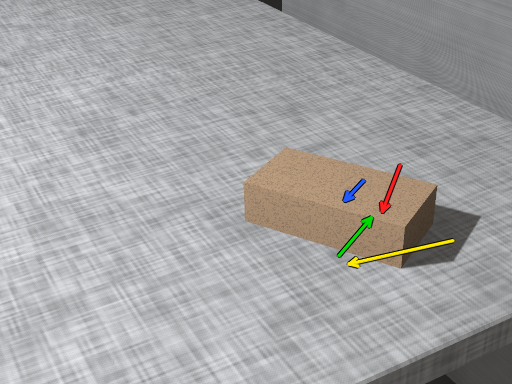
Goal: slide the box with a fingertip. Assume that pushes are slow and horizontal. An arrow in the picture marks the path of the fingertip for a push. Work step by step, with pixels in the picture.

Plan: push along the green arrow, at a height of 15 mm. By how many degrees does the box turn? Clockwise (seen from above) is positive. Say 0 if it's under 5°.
Center of mass: (338, 203)
Path: (339, 255) to (371, 217)
Looking along the push, its line passes 30 mm right of the center of mass.
Pushing on the right turns it counterclockwise.
Answer: -31
